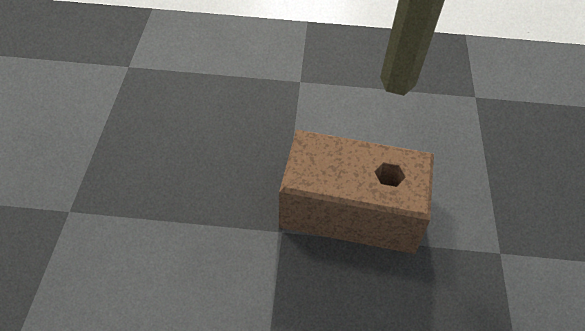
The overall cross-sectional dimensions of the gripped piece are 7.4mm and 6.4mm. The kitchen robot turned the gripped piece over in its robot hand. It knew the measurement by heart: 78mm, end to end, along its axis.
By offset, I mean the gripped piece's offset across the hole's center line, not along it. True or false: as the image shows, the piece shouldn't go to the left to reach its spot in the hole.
True
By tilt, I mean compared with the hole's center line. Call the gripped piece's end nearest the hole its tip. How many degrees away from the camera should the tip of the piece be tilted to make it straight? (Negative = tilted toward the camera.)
-9°
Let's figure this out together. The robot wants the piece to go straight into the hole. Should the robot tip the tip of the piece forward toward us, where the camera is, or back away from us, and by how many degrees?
Forward toward us, 9 degrees.
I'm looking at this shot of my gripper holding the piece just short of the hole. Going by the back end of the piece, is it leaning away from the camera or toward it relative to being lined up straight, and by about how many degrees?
Toward the camera, 9°
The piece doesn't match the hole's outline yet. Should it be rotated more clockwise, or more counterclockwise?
It should be rotated more counterclockwise.
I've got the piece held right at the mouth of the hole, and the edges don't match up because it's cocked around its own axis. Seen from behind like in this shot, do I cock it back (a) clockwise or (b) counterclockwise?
b
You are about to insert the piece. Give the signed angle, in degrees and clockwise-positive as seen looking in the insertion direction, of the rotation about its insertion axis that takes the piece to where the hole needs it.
-5°
